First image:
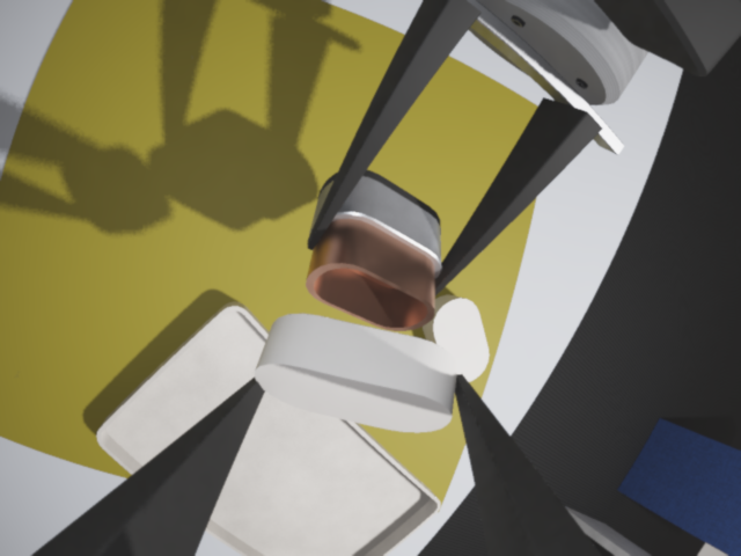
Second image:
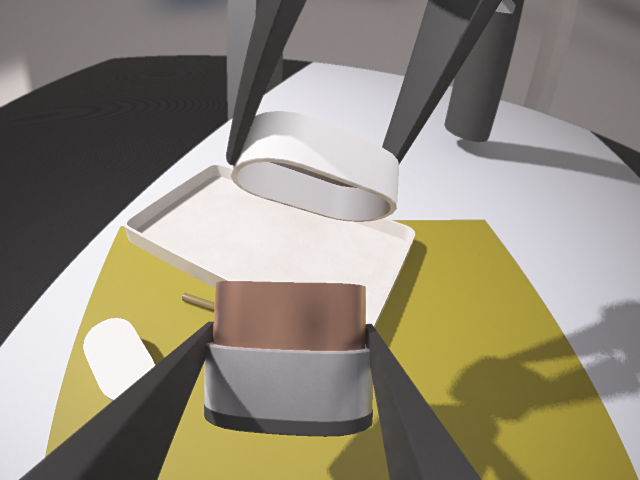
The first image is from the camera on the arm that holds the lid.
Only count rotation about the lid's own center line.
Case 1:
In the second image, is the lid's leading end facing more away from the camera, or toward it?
Toward

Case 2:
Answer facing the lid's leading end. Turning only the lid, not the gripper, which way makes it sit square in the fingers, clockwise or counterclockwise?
Clockwise

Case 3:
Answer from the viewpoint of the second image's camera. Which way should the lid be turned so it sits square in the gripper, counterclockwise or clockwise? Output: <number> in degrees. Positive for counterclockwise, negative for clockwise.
-9

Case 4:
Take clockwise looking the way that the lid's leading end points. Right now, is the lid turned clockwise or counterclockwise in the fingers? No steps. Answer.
Clockwise
